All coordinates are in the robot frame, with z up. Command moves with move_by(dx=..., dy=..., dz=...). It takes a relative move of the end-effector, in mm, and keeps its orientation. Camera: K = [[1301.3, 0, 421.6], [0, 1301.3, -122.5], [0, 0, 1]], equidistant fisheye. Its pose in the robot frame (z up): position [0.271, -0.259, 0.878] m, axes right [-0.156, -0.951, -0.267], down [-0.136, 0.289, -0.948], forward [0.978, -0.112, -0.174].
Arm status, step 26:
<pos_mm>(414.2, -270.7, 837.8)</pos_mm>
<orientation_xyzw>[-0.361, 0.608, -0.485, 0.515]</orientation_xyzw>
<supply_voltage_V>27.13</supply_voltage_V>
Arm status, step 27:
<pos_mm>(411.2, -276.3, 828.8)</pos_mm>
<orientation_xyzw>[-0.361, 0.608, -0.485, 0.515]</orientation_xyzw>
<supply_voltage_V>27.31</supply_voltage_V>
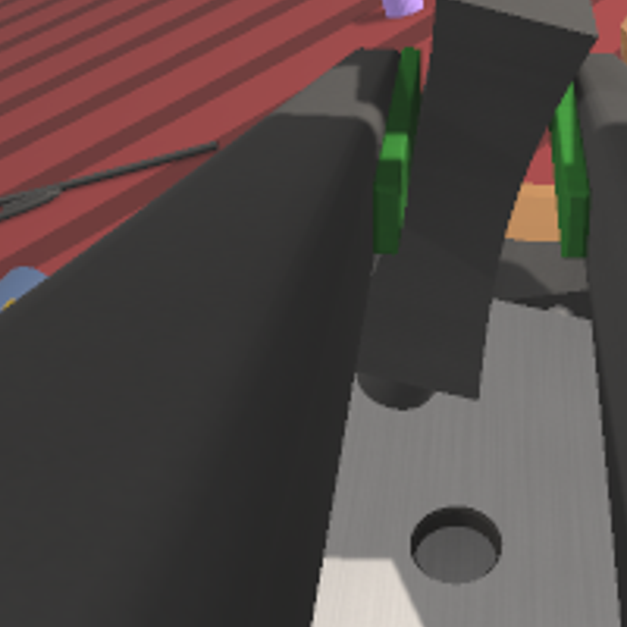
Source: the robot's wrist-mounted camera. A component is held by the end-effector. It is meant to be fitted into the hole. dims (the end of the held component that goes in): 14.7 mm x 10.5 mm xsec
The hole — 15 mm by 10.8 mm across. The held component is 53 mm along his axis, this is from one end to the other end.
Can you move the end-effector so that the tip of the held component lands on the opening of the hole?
move_by(dx=-1.8, dy=-0.3, dz=-26.5)
